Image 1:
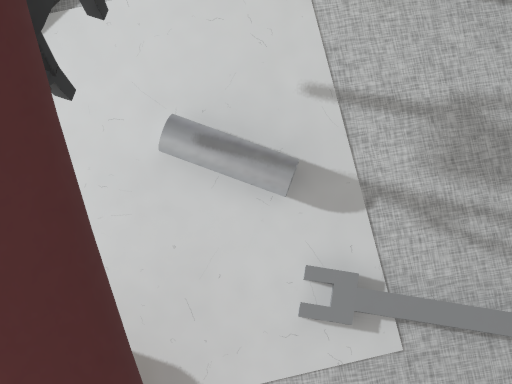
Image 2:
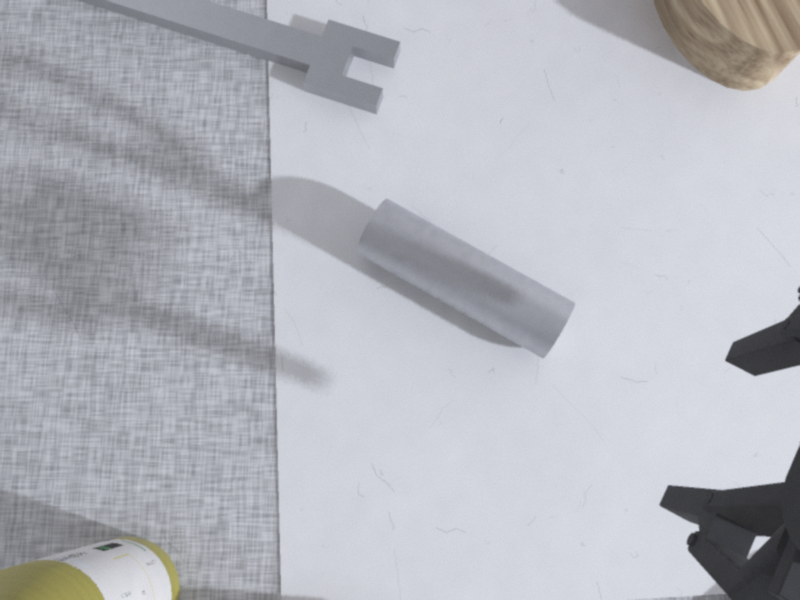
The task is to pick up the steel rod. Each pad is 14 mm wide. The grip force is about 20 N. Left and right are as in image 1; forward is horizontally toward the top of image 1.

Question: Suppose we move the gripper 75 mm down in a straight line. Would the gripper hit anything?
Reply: No.
